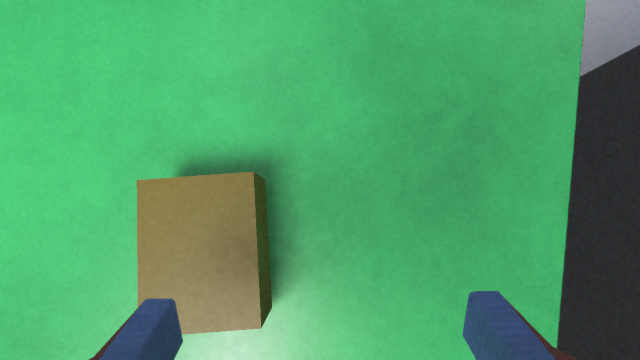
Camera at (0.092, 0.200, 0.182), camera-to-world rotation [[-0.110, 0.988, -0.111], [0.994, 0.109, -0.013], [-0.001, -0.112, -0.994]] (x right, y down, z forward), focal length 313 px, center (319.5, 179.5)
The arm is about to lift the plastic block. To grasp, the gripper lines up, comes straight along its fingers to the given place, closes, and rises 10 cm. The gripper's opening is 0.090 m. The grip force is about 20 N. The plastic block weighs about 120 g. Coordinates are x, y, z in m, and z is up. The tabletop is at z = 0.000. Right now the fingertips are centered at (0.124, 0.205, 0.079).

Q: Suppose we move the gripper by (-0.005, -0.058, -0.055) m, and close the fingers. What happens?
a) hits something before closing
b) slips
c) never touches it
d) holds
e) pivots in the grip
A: d
